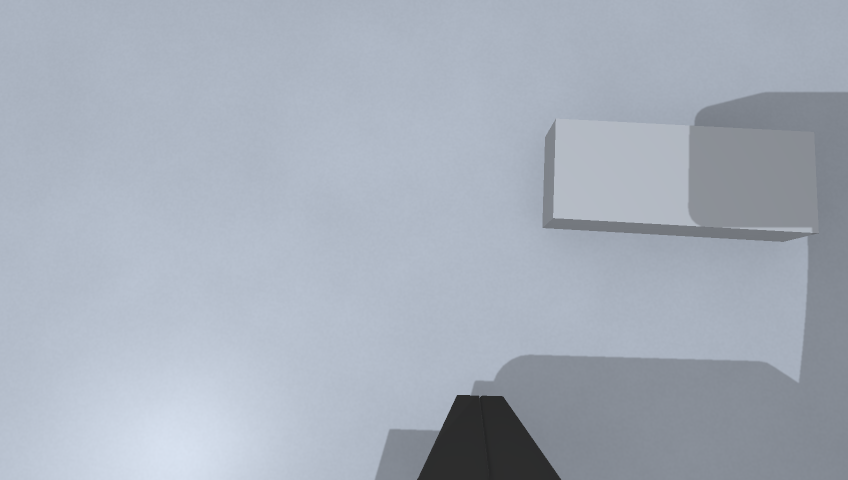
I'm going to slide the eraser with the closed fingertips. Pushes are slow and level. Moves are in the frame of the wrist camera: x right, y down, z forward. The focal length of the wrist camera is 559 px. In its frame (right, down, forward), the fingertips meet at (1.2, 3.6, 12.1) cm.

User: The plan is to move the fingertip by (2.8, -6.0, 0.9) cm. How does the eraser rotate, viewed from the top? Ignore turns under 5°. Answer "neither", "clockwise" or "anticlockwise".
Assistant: clockwise
